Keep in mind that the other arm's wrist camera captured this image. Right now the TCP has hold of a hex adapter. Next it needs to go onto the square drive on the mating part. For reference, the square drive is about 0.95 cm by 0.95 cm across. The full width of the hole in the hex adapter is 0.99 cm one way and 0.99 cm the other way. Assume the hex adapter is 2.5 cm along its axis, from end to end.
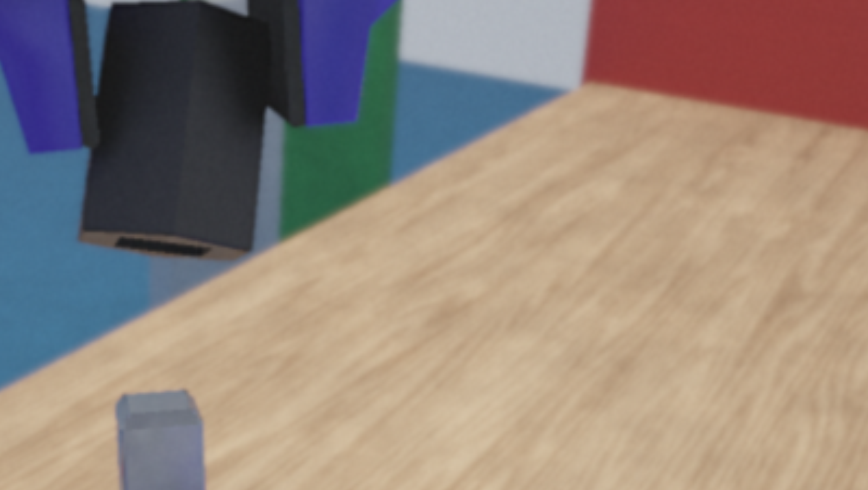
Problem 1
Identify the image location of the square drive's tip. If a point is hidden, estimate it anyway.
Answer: (157, 401)

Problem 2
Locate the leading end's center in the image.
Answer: (161, 247)

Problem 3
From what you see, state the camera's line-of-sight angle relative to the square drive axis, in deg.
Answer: 70.6

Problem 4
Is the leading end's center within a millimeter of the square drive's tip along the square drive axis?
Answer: No

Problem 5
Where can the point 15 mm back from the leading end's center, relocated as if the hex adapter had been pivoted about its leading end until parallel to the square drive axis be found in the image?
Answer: (156, 109)

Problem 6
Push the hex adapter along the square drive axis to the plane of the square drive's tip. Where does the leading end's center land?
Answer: (169, 420)

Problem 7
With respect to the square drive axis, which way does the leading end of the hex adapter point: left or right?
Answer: Left

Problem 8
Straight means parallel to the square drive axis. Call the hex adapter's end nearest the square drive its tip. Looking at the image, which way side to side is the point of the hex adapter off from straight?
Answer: Left

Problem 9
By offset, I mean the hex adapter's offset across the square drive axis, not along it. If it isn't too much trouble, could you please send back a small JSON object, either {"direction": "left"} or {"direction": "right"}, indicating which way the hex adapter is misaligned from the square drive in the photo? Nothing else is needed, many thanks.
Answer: {"direction": "right"}

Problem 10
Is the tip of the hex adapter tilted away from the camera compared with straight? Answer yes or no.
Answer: no

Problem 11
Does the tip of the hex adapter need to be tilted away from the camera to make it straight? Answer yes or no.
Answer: yes

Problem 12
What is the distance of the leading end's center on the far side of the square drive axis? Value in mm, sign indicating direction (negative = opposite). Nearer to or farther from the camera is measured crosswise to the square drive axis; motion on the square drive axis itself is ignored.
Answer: -7

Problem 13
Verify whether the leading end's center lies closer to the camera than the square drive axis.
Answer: Yes

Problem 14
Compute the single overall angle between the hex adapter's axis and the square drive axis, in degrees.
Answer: 20.9

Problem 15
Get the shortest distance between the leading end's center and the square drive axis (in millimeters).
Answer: 7
